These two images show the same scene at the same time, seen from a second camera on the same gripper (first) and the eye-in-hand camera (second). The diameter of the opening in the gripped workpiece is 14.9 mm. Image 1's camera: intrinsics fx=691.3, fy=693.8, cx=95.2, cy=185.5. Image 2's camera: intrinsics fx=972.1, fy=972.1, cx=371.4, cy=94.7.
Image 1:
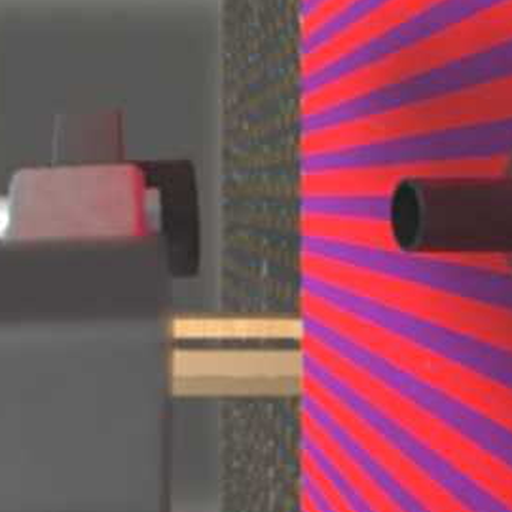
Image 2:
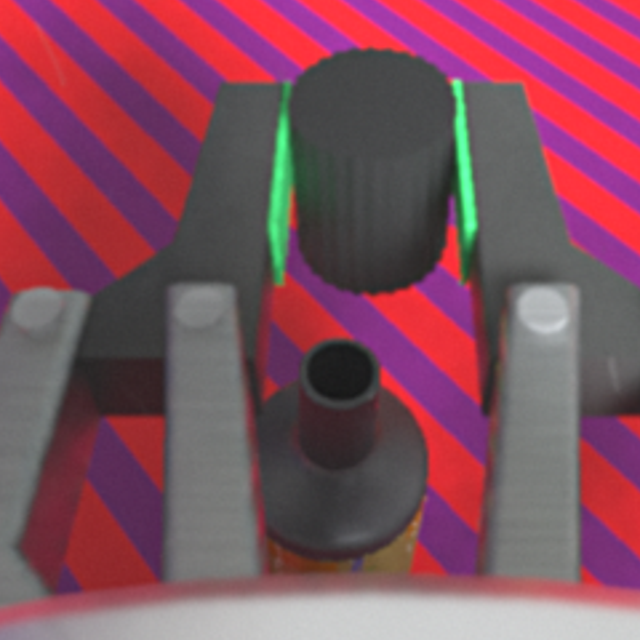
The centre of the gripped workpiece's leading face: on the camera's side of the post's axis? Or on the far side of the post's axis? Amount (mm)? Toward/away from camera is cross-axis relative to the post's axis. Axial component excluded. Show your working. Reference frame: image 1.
Image 1: leading end at (193, 217), post at (405, 214)
Image 2: leading end at (372, 235), post at (340, 371)
Let g be the gap along the axis, d the offset away from image 1's camera, and s the offset downward in image 1
s ≈ 0.6 mm
In image 1 it looks 32.6 mm out along the axis: 0.91 g + 0.41 d = 32.6
In image 2 it looks 2.9 mm across the axis (right is positive): -0.72 d - 0.69 s = 2.9
Solving: g = 37.9 mm, d = -4.6 mm
Final answer: Camera's side, 4.6 mm
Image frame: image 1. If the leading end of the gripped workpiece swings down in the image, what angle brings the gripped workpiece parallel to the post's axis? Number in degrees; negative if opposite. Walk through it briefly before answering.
Leading end at (193, 217)
10 mm back along its center line: (133, 220)
If it were straight, that would be at (133, 217)
The difference has a component of 2.8 px down in the image
At about 5.95 px/mm, that's 2.8 / 5.95 = 0.5 mm
Its rear end leans asin(0.5 / 10) = 3° that way, so its leading end points up in the image
Final answer: 3
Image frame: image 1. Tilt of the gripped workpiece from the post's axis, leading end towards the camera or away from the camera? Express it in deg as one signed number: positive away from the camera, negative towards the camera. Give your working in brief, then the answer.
If it were straight, the gripped workpiece would be seen about 82° from end-on
It's seen about 84° from end-on
Its rear end leans 84 - 82 = 2° away from the camera, so its leading end points towards the camera
Final answer: -2
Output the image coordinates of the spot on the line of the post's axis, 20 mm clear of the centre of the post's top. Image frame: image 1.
(291, 214)
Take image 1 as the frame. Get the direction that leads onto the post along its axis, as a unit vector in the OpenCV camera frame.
[1.00, 0.00, 0.00]
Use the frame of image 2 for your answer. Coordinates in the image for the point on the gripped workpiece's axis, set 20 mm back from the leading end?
(372, 124)
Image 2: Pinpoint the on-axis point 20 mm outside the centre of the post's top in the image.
(346, 294)
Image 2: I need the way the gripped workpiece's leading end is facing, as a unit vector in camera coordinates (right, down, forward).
[0.00, 0.75, 0.66]
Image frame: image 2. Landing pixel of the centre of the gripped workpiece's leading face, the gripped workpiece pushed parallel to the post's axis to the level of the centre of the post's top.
(357, 392)
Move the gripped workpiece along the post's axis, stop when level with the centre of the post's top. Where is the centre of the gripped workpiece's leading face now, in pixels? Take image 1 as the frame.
(417, 218)
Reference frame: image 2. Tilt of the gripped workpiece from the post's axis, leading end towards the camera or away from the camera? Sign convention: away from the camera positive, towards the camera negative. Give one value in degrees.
0
